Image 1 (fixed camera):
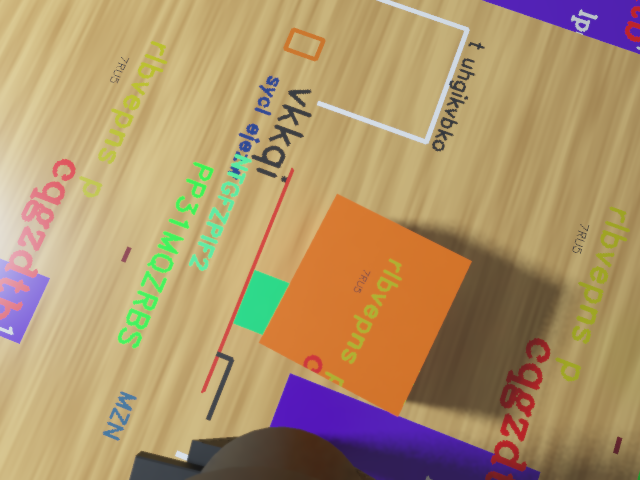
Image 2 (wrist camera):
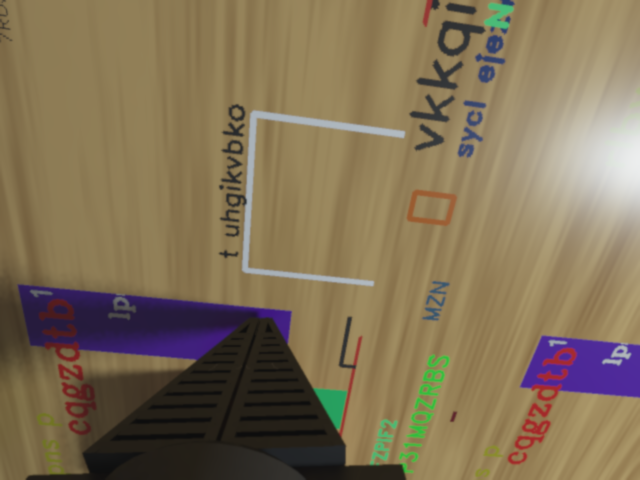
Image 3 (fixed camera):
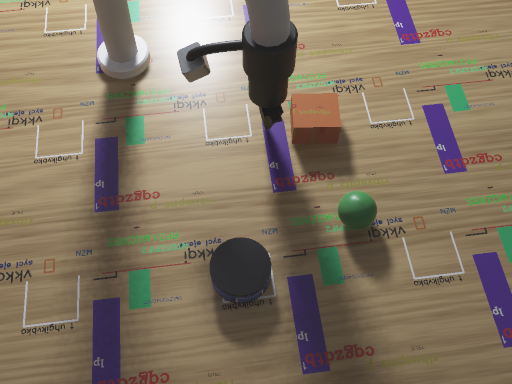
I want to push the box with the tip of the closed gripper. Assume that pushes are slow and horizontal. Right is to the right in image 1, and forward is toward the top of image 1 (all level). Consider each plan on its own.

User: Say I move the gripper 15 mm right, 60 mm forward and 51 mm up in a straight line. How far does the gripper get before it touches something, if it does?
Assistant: About 43 mm

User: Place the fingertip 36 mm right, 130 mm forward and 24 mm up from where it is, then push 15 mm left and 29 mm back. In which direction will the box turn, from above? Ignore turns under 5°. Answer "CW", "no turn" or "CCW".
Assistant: CCW
